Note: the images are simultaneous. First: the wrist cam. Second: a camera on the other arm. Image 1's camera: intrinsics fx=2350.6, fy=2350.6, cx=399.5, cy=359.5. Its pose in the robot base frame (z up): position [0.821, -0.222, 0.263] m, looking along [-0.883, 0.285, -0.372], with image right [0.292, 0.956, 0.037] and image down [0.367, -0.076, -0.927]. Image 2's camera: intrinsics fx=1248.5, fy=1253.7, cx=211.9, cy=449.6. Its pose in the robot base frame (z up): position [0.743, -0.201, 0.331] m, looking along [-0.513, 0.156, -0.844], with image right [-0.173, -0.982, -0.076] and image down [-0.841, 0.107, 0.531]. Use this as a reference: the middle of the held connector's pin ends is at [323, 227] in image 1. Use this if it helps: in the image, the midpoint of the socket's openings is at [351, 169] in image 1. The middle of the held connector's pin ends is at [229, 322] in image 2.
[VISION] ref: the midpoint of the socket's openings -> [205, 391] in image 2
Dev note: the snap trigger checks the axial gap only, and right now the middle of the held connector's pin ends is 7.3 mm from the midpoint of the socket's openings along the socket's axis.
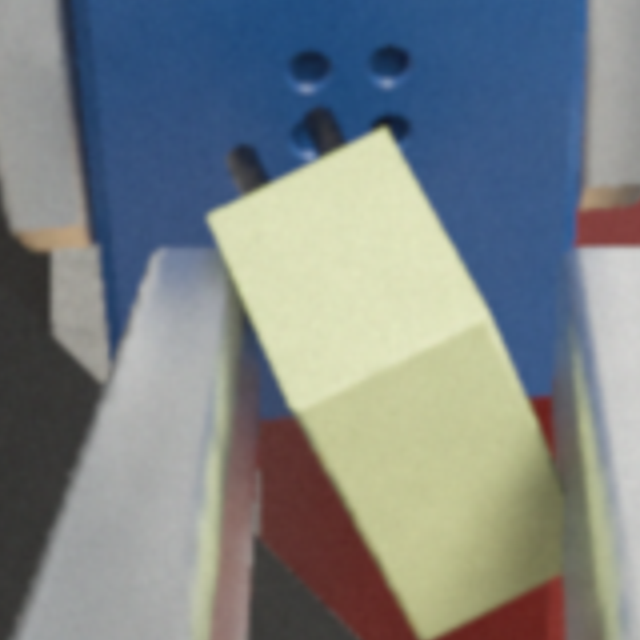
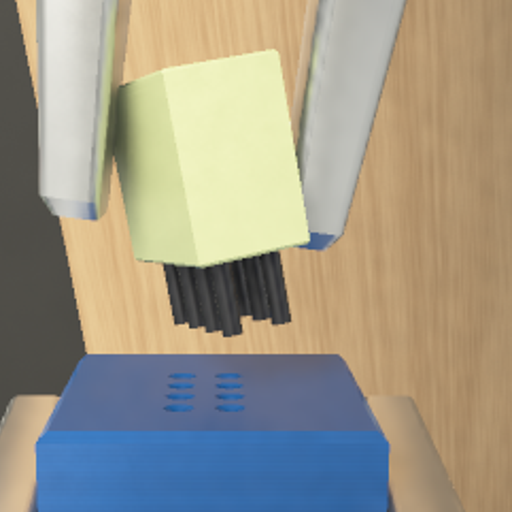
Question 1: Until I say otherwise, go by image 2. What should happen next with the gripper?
Swing the held connector's back end 11° right, pivoting on its leading end. Turn it 20° clockwise, as seen from its back end. Shift the held connector 2.5 mm left and 0.8 mm to the far side. Then slide it straight in.
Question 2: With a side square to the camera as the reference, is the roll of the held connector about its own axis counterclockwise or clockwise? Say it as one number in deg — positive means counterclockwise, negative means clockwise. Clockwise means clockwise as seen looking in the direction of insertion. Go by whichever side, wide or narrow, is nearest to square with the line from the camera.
19
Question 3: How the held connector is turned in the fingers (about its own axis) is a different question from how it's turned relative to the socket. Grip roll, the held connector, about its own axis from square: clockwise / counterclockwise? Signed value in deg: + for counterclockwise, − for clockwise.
20
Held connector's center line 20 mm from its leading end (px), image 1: [425, 433]
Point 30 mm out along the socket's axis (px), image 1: [412, 478]
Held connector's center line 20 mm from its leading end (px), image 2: [192, 121]
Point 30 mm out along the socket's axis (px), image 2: [204, 88]
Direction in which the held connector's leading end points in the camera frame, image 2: [0.19, 0.95, 0.24]
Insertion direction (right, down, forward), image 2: [0.00, 0.97, 0.26]
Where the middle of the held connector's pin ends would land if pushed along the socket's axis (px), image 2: [229, 392]
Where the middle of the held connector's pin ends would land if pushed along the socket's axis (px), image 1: [311, 161]
